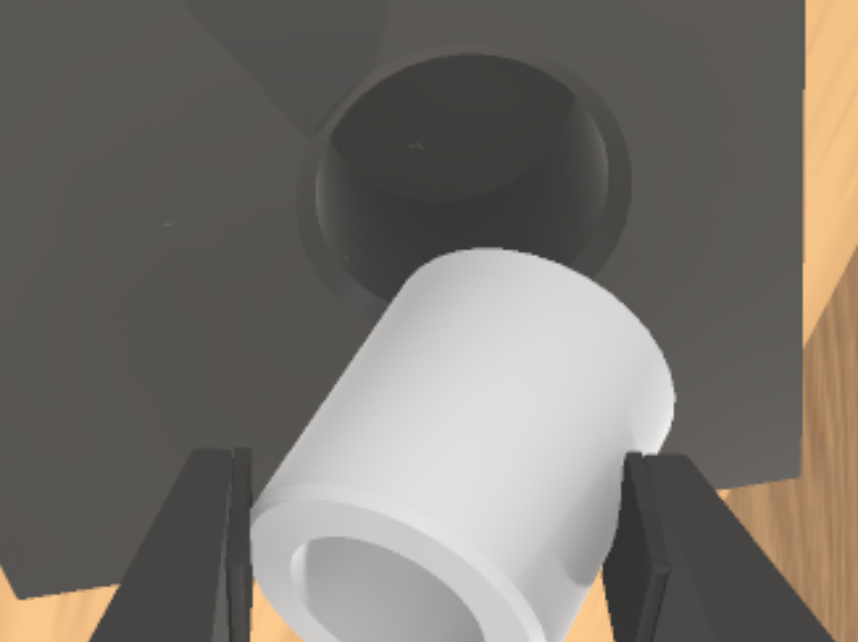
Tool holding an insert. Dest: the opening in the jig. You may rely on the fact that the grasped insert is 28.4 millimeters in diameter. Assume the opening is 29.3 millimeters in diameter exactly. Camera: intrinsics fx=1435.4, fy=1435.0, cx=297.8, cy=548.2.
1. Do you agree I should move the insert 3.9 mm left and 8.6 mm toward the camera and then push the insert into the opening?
No. Swing the insert's rear end 29 degrees right and 5 degrees toward the camera, pivoting on its leading end. Then make that move, and slide it straight in.
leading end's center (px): (527, 370)
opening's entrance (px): (462, 204)
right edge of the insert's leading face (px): (674, 398)
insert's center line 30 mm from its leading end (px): (388, 607)
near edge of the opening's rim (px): (440, 66)
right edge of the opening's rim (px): (610, 177)
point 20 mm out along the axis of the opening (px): (476, 318)
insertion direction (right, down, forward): [0.02, -0.69, 0.73]
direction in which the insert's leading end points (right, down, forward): [0.47, -0.73, 0.50]
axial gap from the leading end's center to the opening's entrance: 17.3 mm
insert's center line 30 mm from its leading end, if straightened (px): (565, 596)
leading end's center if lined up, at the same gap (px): (474, 302)
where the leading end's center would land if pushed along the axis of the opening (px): (511, 269)
